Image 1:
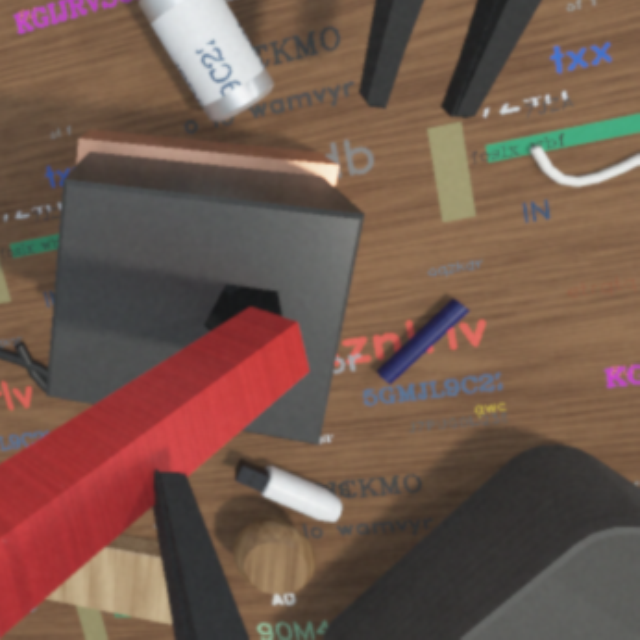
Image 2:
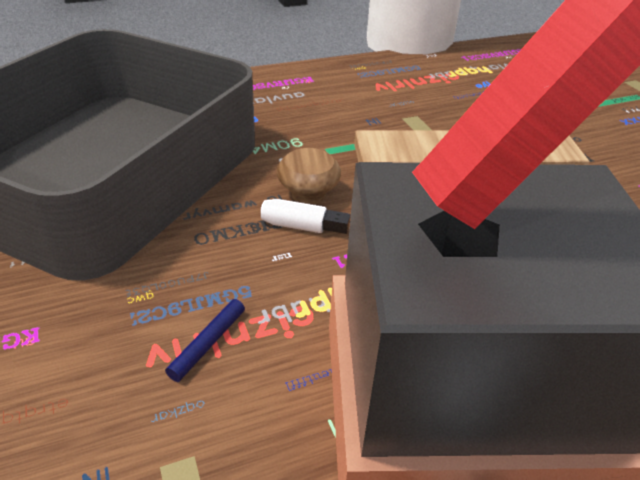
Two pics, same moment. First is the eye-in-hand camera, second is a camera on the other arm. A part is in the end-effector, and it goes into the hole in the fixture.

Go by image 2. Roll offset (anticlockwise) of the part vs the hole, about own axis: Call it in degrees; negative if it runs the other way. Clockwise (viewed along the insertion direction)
4
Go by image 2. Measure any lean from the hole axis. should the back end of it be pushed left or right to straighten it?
left
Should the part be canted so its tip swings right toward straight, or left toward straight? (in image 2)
Right
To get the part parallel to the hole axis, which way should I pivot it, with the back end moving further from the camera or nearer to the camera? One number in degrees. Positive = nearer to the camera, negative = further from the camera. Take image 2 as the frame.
19
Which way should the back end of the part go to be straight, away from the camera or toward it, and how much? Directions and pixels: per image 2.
Toward the camera, 19 degrees.
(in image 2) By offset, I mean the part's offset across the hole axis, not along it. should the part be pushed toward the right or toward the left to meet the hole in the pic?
toward the right
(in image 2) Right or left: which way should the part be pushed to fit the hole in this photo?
It should be pushed to the right.
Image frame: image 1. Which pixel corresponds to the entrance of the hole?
[246, 319]
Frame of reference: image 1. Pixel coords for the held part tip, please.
[271, 345]
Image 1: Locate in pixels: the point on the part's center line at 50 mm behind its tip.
[155, 430]
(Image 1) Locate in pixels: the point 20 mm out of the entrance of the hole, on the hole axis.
[254, 351]
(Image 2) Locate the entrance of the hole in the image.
[461, 232]
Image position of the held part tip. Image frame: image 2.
[445, 197]
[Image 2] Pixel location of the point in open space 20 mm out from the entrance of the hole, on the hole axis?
[477, 169]
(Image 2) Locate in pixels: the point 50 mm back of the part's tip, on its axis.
[600, 34]
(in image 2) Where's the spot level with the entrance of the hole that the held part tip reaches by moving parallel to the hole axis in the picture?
[439, 227]
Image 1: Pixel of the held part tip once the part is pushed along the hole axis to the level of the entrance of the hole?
[266, 329]
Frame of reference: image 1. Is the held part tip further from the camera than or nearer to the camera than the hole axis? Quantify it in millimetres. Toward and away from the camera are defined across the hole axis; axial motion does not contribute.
Further, 4.0 mm
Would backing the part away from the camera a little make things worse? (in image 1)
Yes
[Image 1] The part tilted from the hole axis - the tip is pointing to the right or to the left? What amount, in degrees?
Right, 34°
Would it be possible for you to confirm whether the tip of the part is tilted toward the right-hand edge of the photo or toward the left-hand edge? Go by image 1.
It is tilted toward the right-hand edge.
